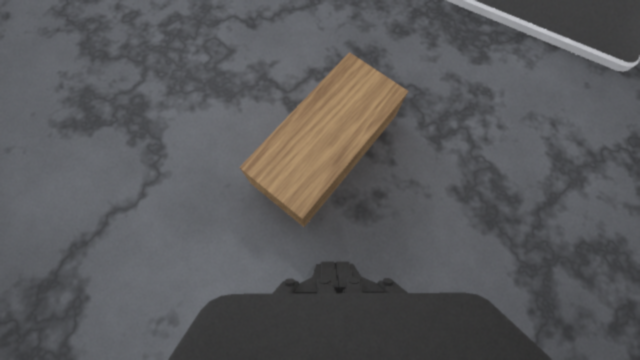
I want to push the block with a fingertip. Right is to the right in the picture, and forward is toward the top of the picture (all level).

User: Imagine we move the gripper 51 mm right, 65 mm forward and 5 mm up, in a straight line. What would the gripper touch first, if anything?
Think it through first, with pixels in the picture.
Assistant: Path of the gripper's tip: (334, 281) to (420, 164)
Height above the table: 8 mm to 13 mm
Nothing is in the way.
Answer: Nothing

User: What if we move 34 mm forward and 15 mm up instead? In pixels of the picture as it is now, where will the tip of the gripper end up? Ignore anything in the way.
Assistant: (335, 213)

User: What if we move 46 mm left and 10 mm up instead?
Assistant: (242, 281)

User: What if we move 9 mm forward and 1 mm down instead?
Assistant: (334, 262)

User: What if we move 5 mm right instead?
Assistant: (344, 281)
